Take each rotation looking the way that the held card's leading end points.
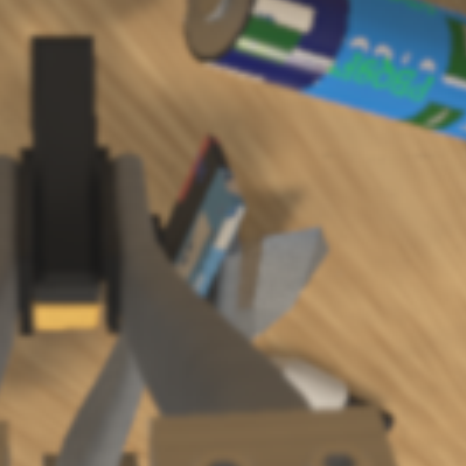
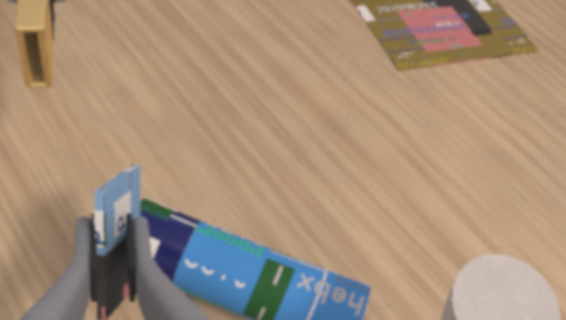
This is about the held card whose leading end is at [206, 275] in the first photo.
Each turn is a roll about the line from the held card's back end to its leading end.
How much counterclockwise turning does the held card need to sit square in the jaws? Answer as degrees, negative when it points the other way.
-22
